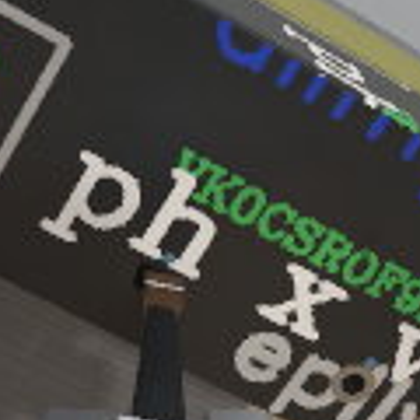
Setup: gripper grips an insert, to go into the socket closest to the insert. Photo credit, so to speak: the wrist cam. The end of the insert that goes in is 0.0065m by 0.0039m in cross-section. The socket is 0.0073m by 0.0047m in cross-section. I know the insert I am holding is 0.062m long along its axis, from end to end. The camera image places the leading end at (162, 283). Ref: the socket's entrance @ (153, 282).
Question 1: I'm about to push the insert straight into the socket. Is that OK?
Not yet. Twist the insert 17 degrees clockwise, as seen from its rear end. Shift the insert 1.6 mm left. Then slide it straight in.
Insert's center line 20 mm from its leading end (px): (160, 345)
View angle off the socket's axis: 27 degrees
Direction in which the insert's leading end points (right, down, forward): [0.00, -0.35, 0.94]
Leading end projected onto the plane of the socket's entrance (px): (163, 281)
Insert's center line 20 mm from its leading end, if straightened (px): (160, 345)
